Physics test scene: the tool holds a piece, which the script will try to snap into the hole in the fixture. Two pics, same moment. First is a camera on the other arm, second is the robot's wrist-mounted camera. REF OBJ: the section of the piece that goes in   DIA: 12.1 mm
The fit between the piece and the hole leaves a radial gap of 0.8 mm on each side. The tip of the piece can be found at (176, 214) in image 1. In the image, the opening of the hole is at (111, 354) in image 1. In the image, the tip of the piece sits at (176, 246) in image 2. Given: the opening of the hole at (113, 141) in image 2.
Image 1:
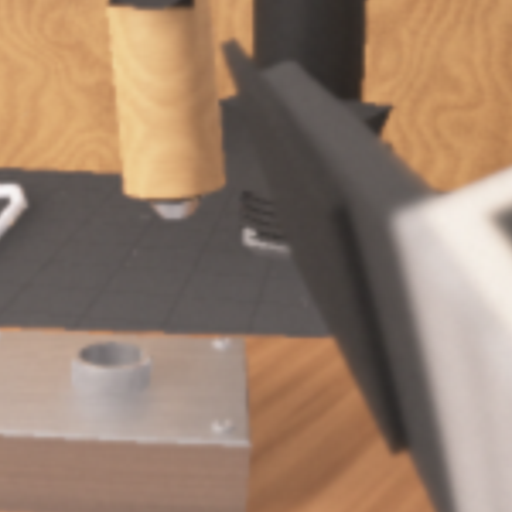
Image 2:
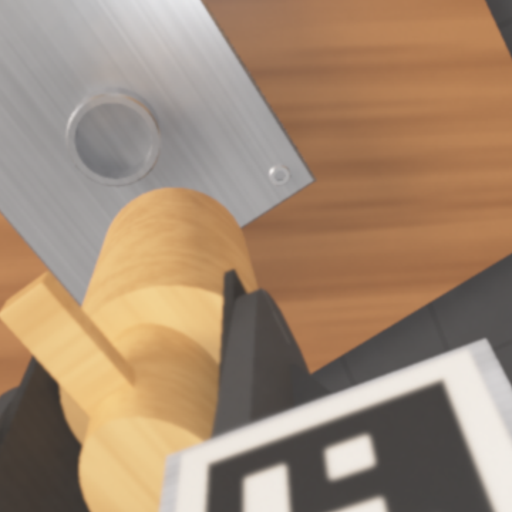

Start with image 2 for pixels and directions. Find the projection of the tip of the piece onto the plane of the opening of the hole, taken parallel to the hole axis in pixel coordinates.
(173, 188)
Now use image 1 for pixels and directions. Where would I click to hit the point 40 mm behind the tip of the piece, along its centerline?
(160, 20)
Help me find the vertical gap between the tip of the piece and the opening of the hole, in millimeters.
29.9 mm
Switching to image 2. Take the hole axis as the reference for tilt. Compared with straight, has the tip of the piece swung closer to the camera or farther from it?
farther
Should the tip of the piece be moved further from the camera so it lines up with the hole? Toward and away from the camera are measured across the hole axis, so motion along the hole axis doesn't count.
no
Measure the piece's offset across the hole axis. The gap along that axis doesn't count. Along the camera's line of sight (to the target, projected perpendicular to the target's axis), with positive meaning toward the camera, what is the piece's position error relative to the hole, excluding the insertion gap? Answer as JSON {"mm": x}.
{"mm": -7.5}
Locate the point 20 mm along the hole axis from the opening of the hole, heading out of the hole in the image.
(106, 172)
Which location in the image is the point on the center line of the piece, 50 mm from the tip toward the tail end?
(171, 397)
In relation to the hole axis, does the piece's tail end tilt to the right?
no
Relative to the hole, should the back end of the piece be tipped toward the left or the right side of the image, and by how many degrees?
Toward the right side, 2 degrees
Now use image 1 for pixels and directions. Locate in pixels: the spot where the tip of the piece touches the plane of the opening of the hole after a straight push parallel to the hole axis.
(173, 349)
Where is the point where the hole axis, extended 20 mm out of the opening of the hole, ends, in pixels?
(112, 264)
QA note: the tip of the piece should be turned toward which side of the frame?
Left
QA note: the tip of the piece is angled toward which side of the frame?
Right
